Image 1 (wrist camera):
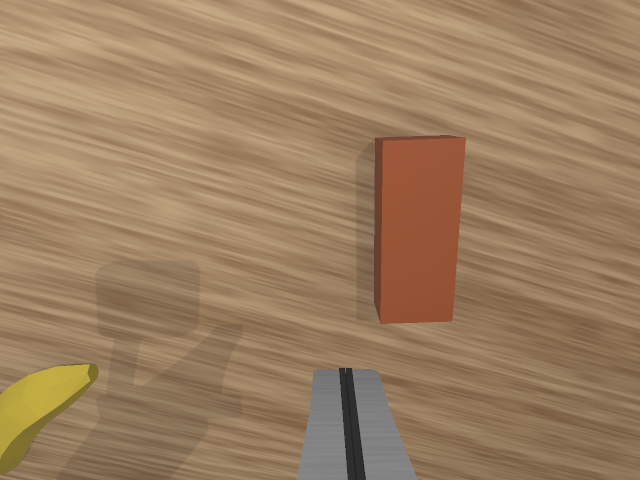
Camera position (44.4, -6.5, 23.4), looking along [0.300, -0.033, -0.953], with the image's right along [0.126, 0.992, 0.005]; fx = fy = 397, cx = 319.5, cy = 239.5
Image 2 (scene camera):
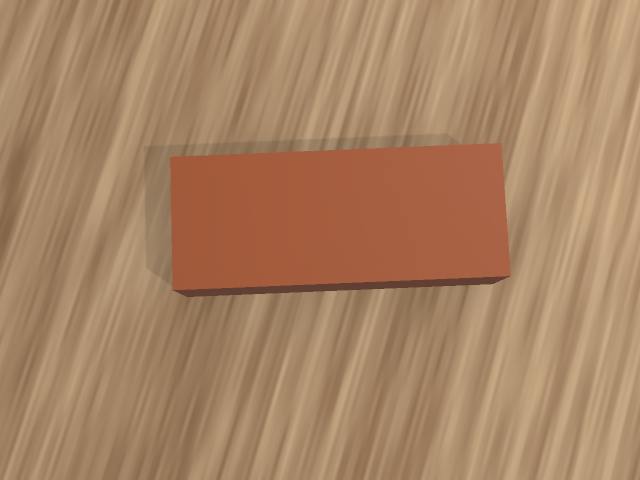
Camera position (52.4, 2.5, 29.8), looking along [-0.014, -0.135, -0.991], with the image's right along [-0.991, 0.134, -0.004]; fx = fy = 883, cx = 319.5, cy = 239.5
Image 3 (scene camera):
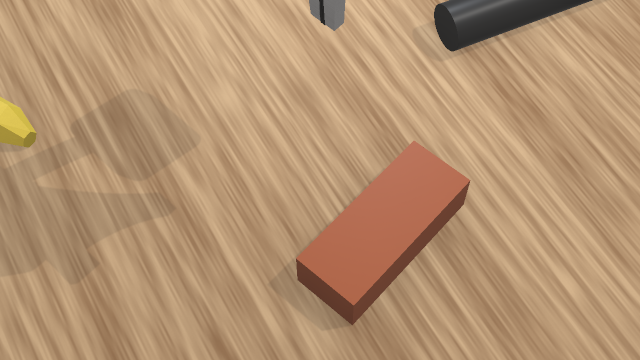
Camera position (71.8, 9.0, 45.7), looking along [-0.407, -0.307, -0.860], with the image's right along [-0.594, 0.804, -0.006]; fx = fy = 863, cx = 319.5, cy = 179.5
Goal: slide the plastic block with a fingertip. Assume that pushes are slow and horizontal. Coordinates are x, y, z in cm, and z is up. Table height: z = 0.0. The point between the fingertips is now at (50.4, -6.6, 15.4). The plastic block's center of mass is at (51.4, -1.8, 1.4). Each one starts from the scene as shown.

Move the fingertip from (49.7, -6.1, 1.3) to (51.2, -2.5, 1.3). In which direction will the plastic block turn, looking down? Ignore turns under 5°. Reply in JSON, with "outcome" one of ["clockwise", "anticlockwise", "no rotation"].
{"outcome": "no rotation"}

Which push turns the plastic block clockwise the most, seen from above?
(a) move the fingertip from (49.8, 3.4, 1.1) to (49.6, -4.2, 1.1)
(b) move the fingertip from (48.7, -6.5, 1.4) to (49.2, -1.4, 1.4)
(b)

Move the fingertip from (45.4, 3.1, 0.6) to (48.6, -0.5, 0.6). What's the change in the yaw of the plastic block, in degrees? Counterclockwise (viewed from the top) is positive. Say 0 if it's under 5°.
18

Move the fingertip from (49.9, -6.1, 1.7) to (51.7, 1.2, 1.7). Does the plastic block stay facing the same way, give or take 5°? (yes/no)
no

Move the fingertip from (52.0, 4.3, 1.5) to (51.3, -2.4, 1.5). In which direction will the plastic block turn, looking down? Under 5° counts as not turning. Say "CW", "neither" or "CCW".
neither

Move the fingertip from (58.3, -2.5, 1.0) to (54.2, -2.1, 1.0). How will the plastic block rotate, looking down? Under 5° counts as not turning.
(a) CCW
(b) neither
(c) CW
b

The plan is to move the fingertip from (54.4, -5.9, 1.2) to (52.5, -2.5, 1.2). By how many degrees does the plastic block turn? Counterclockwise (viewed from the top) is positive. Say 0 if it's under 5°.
18

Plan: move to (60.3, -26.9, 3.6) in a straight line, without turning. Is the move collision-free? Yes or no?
Yes

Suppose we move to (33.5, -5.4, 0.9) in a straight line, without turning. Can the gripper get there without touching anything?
No

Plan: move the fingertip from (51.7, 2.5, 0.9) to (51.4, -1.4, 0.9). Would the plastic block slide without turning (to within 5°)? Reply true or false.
true
